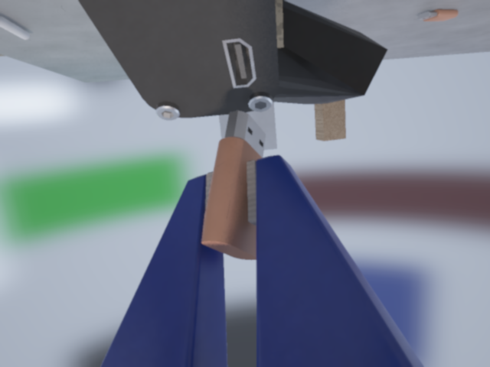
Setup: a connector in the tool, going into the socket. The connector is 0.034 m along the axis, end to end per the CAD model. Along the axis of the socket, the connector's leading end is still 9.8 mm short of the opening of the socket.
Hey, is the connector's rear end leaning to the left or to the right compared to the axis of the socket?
Left

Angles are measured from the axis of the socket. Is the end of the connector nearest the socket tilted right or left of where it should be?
right

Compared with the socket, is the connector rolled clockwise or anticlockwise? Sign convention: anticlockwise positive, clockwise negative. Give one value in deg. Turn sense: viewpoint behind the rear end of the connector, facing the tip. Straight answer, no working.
23

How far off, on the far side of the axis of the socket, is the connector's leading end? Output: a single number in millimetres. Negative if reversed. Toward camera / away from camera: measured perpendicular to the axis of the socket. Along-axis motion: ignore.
11.7

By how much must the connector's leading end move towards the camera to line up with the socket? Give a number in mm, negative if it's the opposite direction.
11.7

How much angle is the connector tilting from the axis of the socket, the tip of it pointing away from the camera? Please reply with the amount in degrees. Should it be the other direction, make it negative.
0

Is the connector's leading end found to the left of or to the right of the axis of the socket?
Right

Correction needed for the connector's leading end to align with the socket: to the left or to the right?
Left
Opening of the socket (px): (241, 65)
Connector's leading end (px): (250, 125)
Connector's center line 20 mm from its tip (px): (240, 194)
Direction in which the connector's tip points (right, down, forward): [0.13, -0.91, 0.40]
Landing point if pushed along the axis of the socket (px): (249, 95)
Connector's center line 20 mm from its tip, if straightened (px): (252, 194)
